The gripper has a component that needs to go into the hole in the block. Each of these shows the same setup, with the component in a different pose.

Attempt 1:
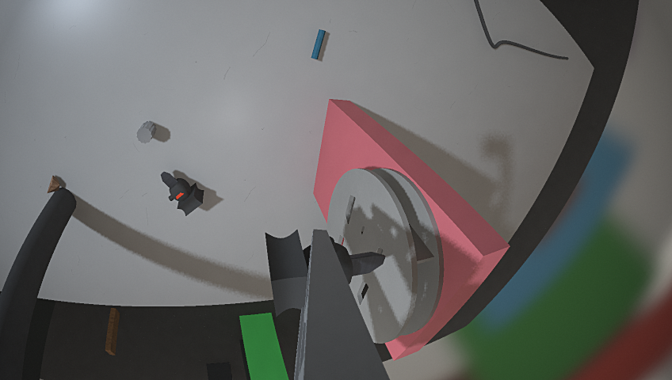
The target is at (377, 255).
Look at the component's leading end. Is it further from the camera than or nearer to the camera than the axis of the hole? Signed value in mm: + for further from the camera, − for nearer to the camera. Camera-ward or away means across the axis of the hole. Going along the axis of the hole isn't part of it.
-31.4
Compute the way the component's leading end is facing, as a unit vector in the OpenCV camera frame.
[0.96, -0.07, 0.28]

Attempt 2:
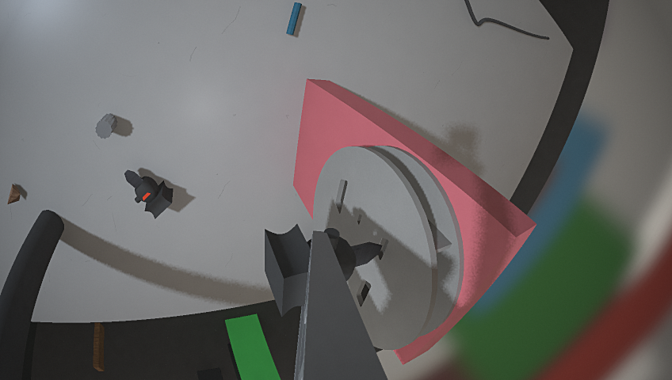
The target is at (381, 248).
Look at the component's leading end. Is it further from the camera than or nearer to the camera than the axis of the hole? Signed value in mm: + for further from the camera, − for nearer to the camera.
0.0
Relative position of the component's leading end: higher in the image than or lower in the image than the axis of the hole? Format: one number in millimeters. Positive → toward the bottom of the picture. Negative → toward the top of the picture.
0.0
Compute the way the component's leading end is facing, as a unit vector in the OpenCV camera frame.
[0.89, -0.11, 0.45]

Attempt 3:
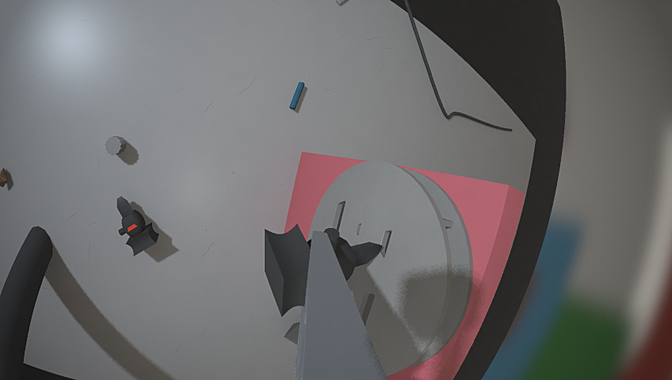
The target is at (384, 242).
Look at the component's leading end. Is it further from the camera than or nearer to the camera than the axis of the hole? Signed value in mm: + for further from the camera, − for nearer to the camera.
2.7
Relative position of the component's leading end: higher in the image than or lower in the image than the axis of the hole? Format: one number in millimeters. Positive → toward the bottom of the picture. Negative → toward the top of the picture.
3.3
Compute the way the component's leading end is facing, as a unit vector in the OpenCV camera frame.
[0.89, -0.11, 0.45]

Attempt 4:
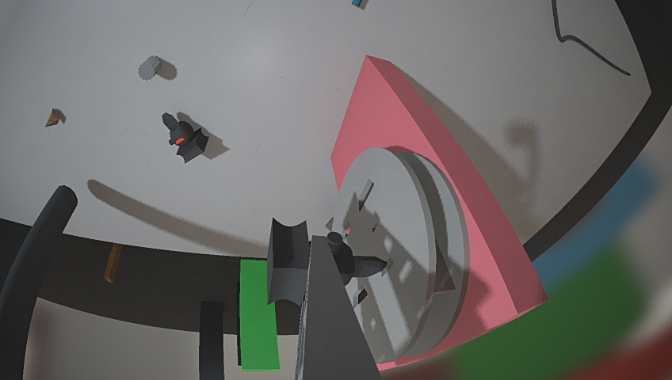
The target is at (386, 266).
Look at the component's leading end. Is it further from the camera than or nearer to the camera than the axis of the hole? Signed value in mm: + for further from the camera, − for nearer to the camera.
1.5
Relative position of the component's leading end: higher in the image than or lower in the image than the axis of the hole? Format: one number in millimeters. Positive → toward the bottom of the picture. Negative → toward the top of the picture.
-0.3
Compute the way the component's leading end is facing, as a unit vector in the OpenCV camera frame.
[0.95, 0.11, 0.29]

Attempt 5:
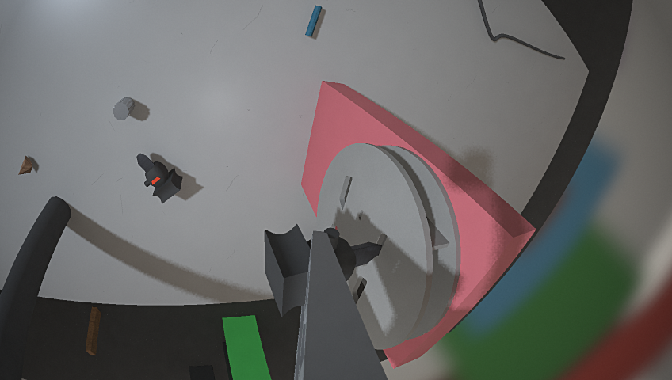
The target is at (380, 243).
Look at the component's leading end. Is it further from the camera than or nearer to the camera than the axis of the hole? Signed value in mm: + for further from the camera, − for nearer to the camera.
-0.9
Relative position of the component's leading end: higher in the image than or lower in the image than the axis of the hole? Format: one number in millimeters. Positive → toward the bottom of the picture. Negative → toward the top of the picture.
2.8
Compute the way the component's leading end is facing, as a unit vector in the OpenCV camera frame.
[0.89, -0.11, 0.45]

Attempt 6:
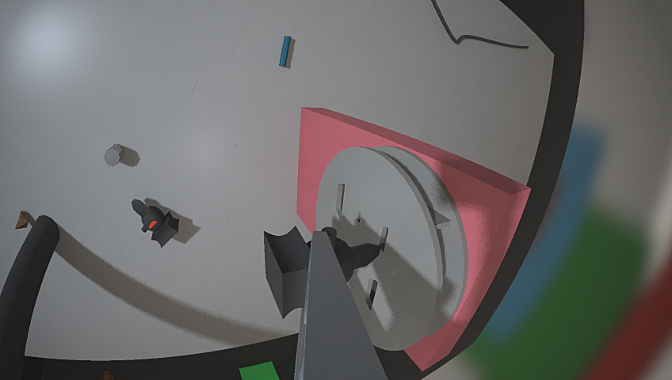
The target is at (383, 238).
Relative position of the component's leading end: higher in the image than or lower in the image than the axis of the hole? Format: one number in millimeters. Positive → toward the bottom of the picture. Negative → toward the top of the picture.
5.8
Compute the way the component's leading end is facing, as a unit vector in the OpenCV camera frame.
[0.89, -0.11, 0.45]

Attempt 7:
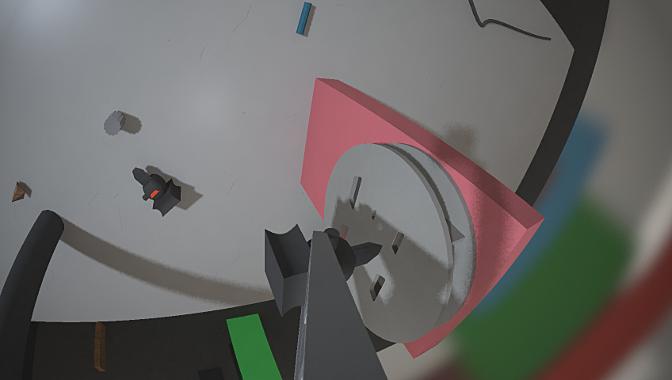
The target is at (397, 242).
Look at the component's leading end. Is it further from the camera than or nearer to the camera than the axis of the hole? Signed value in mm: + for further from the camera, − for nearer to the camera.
1.6
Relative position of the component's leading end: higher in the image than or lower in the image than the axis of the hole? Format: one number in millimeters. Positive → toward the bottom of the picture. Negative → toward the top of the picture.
0.9
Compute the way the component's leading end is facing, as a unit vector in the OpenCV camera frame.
[0.89, -0.11, 0.45]
